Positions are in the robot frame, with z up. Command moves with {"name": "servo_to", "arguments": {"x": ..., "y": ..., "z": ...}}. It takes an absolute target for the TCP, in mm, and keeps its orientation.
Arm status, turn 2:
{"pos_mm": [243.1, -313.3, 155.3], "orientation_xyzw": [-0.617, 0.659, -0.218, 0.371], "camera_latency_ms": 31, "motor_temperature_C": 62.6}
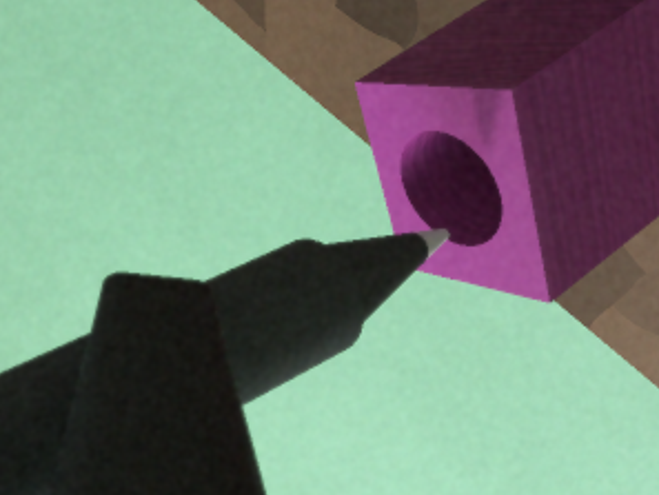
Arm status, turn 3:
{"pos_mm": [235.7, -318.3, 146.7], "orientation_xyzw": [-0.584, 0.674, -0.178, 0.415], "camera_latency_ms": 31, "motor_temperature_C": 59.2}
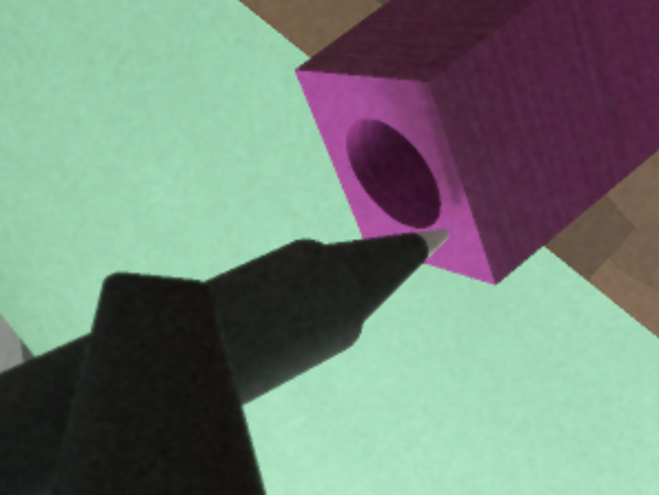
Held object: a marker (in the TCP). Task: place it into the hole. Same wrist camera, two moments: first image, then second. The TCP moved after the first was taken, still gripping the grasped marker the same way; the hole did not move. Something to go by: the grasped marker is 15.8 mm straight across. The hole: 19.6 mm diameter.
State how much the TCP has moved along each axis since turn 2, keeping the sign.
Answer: [-7.4, -5.0, -8.6]
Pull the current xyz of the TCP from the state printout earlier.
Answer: [235.7, -318.3, 146.7]
